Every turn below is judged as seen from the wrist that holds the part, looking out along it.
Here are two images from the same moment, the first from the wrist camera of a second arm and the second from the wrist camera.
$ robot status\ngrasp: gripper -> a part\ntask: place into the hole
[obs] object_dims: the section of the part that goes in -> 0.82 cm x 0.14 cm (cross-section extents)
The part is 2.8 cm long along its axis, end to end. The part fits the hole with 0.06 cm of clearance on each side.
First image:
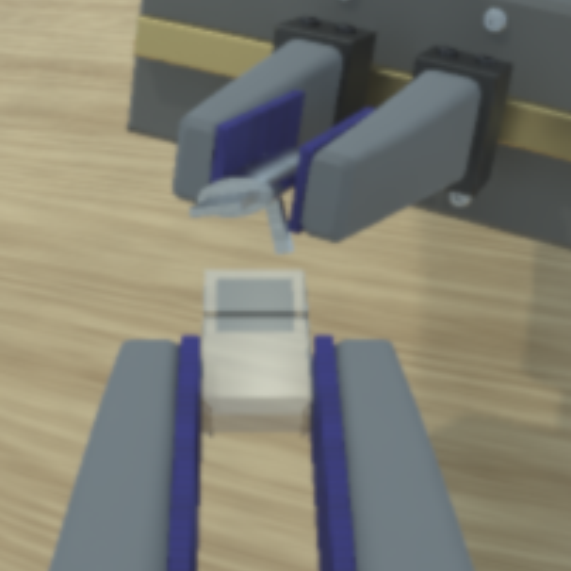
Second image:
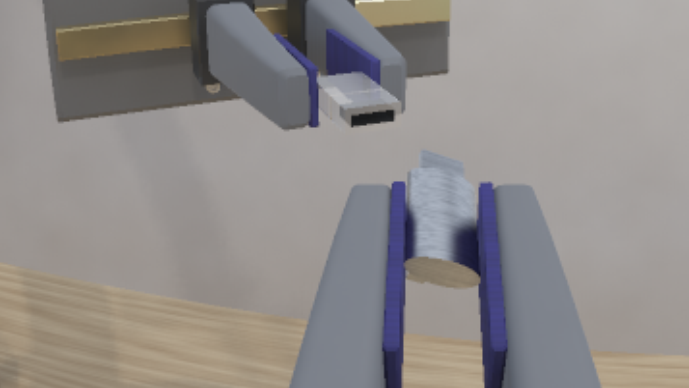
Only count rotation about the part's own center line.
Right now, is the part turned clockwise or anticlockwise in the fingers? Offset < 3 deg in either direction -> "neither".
clockwise
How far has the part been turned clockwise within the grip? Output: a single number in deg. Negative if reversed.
22
